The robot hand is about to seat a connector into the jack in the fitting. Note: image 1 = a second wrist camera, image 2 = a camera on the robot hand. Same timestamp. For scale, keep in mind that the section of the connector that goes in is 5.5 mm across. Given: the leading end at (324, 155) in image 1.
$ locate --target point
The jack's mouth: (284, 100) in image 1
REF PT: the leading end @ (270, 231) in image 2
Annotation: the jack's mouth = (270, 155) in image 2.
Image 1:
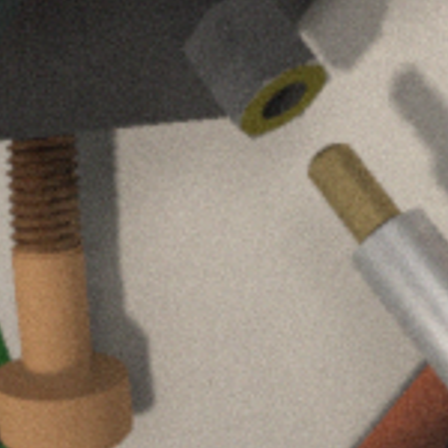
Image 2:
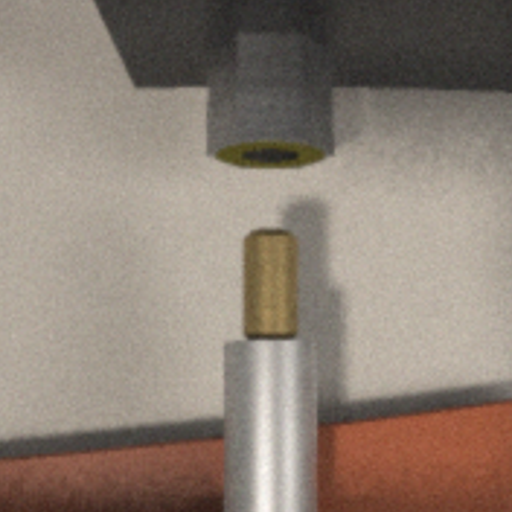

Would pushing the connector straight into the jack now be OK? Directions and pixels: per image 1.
Yes. It's lined up and straight, so push it straight in.
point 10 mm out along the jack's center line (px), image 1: (336, 170)
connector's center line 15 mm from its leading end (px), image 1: (410, 267)
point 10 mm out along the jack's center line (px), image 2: (270, 253)
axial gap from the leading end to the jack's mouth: 8 mm
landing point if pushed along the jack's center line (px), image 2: (269, 155)
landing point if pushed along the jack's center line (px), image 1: (283, 100)
